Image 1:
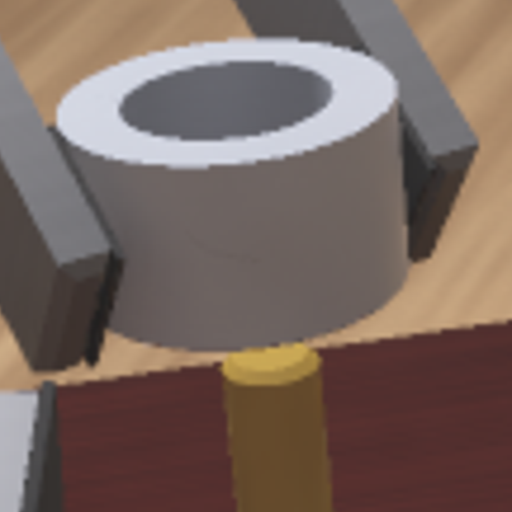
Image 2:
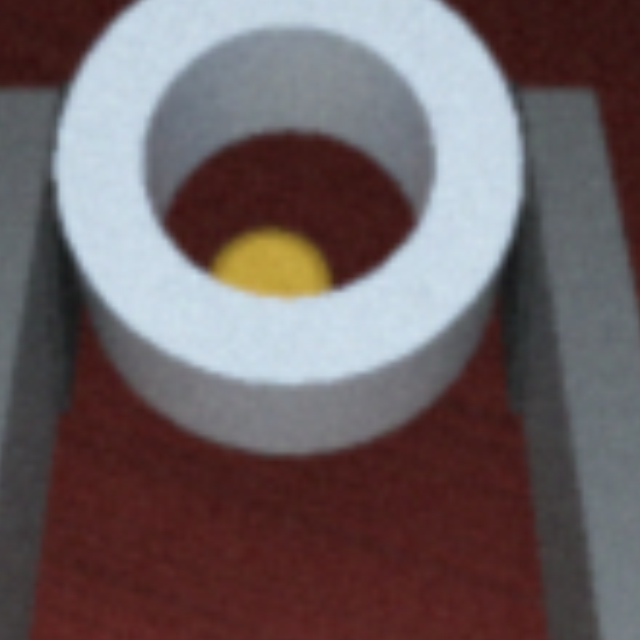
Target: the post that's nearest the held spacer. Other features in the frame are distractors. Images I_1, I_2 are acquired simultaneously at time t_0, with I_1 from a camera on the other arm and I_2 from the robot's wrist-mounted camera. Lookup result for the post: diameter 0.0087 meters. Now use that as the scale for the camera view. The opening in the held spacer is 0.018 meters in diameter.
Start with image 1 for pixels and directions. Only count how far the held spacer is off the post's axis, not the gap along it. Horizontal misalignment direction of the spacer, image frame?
left
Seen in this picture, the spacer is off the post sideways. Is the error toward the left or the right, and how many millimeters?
Toward the left, 1.5 mm
